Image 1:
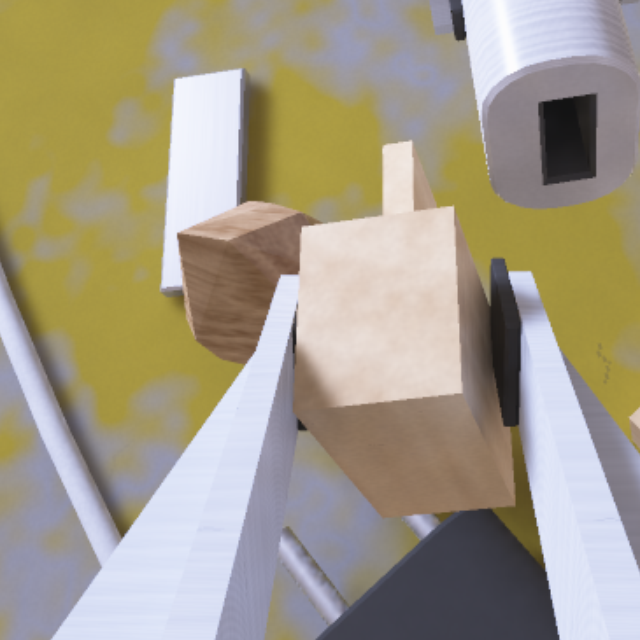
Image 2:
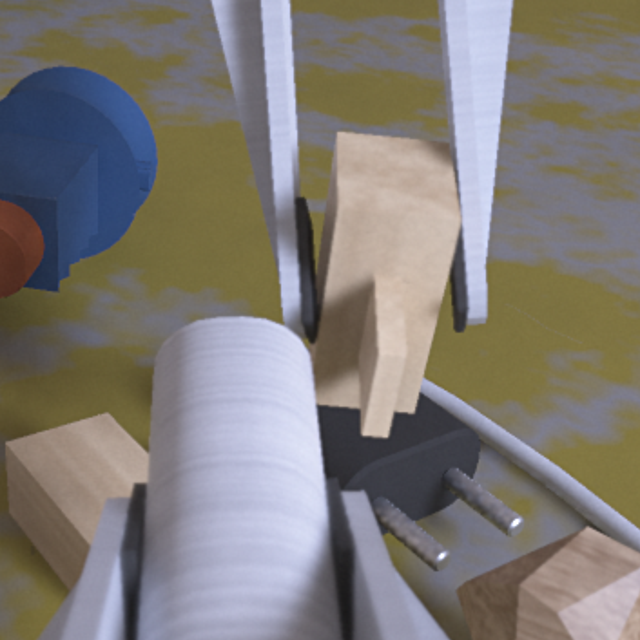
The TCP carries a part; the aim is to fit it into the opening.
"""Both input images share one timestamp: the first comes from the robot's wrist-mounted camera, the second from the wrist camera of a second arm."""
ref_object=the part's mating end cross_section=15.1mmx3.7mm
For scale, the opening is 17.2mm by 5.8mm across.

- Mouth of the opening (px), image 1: (568, 142)
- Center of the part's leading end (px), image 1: (411, 175)
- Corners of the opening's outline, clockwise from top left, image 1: (543, 104), (591, 97), (590, 175), (548, 181)
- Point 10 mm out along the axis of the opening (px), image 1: (582, 206)
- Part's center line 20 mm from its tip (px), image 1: (413, 312)
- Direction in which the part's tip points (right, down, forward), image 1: [-0.03, -0.84, 0.54]
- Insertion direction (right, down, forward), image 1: [-0.11, -0.84, 0.53]
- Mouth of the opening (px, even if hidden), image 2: (229, 413)
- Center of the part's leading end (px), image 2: (383, 397)
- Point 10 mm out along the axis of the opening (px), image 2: (228, 366)
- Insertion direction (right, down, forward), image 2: [0.03, 0.68, -0.73]
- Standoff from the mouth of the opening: 1.8 mm
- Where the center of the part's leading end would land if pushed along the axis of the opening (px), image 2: (385, 406)
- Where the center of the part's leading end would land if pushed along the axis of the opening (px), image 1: (409, 164)

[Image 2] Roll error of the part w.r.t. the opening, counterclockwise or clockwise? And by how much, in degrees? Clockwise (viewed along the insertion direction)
5 degrees counterclockwise

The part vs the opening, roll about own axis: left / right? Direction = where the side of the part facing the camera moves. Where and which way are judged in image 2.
Right

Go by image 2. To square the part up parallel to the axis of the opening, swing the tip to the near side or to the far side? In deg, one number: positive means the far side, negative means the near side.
-1

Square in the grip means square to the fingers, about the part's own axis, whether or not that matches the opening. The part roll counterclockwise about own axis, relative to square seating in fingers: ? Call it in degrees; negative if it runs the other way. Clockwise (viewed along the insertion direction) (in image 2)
13

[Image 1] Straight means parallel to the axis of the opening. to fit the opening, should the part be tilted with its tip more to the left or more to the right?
left

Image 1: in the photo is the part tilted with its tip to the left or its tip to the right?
right
